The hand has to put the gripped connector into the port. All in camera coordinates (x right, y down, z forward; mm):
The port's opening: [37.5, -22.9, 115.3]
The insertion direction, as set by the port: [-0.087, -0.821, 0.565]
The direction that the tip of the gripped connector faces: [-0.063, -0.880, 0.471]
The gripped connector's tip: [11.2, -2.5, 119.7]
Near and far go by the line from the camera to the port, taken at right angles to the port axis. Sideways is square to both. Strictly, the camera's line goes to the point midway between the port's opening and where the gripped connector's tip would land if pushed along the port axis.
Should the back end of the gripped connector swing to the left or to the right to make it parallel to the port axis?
Right

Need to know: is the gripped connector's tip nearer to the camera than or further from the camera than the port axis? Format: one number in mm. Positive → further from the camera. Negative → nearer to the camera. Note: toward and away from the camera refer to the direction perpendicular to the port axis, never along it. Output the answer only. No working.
+5

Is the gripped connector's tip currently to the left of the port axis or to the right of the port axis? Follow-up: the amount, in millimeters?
Left, 31 mm

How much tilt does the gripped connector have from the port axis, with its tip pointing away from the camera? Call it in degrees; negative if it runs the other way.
-6
